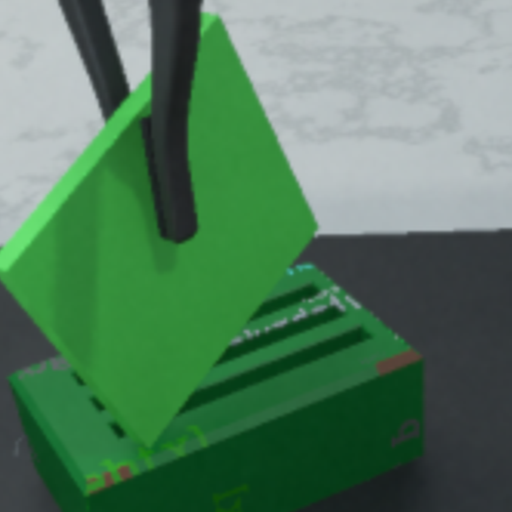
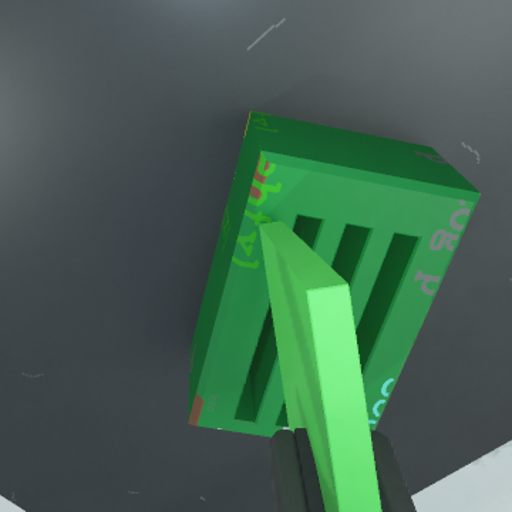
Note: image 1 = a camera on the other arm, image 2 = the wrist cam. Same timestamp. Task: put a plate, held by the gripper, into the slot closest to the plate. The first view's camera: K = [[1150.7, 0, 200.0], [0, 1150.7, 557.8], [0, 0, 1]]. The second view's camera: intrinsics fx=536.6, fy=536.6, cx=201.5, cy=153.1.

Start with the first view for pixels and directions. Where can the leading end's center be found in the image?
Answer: (227, 333)
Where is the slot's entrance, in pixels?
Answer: (244, 378)
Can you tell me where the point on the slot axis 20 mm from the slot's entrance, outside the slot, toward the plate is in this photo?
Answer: (235, 306)
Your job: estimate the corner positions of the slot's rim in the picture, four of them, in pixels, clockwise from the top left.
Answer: (109, 423), (360, 324), (373, 335), (119, 437)
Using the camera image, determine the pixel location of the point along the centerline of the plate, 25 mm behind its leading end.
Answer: (182, 260)
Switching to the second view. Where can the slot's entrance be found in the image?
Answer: (274, 329)
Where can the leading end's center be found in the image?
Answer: (290, 360)
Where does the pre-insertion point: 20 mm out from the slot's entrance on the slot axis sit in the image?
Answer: (285, 388)
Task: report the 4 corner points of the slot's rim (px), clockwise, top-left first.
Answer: (297, 216), (322, 220), (254, 423), (234, 420)
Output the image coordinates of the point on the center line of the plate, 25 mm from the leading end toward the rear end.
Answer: (311, 411)
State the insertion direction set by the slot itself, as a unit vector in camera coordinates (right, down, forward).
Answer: [0.00, -0.38, 0.93]
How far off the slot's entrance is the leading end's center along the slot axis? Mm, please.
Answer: 13 mm
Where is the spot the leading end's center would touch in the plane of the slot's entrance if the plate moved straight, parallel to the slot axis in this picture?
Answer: (283, 325)
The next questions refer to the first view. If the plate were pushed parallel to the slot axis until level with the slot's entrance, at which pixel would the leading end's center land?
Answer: (233, 377)
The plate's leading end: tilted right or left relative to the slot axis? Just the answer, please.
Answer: right
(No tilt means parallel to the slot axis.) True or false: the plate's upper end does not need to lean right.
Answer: false
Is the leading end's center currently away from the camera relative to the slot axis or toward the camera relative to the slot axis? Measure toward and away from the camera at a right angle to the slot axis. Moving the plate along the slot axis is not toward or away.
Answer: away
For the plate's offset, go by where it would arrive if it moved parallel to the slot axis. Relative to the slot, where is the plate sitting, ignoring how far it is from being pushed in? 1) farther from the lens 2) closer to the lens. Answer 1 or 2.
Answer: 1
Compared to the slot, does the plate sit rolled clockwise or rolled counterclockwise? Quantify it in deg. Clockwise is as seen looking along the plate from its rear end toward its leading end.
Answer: counterclockwise, 20 degrees
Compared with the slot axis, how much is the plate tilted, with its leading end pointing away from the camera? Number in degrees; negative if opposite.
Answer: +13
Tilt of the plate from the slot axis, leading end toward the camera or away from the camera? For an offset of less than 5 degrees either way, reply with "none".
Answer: away
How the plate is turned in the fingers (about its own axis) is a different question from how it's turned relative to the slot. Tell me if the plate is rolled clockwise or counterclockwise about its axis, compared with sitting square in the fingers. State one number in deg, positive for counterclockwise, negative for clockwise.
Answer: +9
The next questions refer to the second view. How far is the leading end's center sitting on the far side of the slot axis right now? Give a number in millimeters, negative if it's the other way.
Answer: -1
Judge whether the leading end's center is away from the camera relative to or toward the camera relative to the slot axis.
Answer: toward
